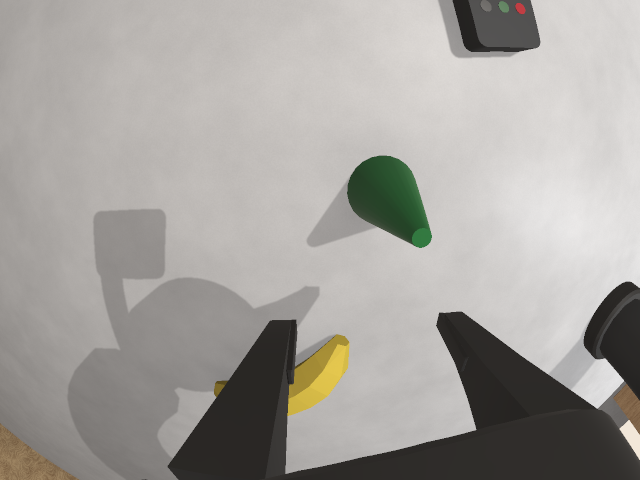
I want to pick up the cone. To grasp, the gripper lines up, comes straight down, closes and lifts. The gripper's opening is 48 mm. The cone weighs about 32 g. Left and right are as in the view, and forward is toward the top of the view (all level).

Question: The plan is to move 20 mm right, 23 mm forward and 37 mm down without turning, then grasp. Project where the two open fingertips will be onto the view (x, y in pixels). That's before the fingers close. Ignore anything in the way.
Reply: (349, 222) and (457, 221)

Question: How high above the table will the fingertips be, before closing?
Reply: 49 mm

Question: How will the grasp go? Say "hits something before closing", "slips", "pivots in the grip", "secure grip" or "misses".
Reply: secure grip

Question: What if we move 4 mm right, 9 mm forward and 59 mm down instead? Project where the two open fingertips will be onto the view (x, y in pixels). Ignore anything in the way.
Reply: (311, 233) and (407, 231)

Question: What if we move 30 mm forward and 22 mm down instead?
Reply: (297, 217) and (429, 216)

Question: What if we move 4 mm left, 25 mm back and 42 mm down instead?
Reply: (294, 312) and (391, 308)
